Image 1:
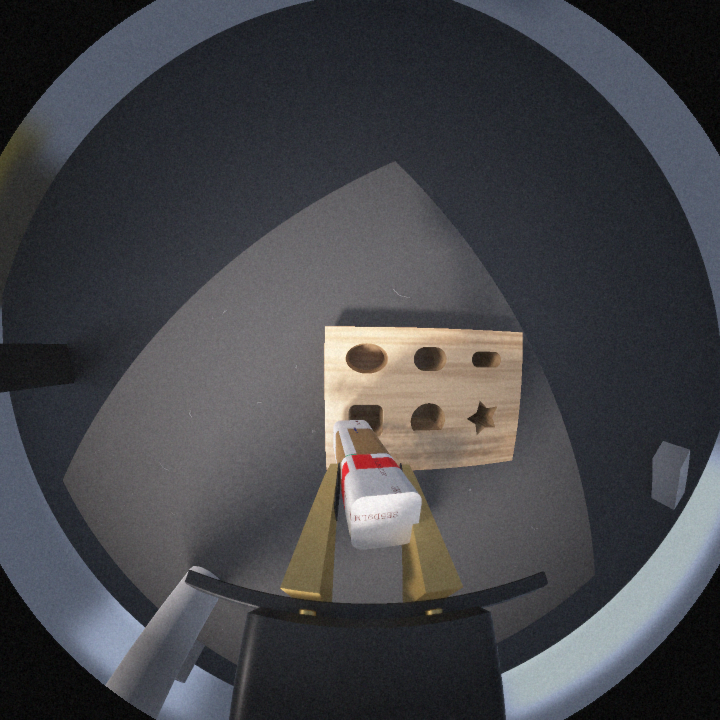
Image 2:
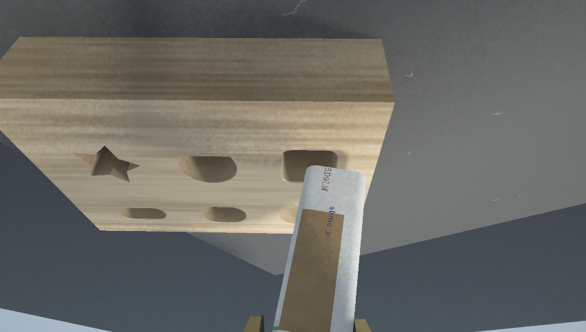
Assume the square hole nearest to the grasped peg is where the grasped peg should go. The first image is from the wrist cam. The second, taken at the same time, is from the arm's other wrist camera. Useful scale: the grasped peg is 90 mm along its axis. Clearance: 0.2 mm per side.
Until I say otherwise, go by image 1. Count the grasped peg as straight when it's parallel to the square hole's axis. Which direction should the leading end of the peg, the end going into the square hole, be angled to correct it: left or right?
right
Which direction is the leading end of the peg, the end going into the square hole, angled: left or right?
left
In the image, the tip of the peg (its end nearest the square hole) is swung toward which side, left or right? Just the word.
left
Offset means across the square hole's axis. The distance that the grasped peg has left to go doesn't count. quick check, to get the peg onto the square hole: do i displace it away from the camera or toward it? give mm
toward the camera, 7 mm
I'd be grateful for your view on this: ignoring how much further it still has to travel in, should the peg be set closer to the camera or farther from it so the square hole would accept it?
closer
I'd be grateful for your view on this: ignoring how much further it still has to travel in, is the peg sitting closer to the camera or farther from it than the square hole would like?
farther
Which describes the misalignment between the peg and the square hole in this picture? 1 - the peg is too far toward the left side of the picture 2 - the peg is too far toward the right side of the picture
1
